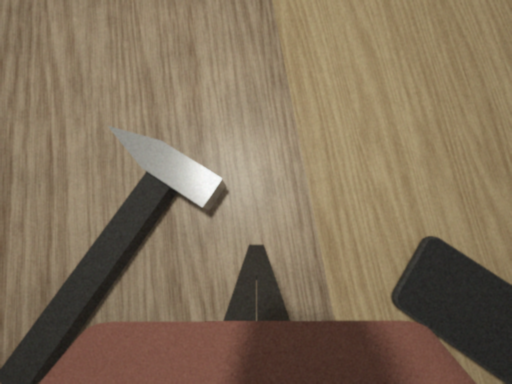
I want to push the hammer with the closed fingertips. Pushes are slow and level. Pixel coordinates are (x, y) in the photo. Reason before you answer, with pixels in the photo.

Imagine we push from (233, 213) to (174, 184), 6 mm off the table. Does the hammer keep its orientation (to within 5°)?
Center of mass: (167, 179)
Looking along the push, its line passes 1 mm left of the center of mass.
That leaves almost no lever to turn it.
Answer: Yes
